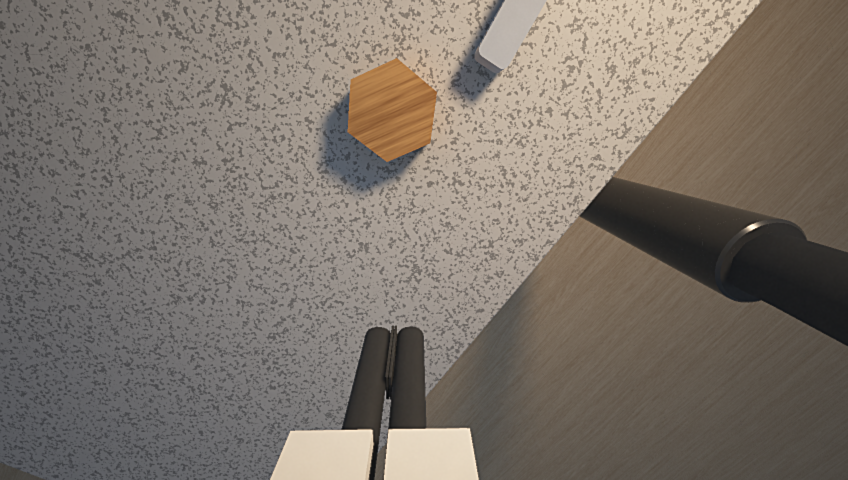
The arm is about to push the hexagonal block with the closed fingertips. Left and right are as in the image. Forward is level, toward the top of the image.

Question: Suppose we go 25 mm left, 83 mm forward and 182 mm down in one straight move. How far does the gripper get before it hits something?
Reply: About 194 mm
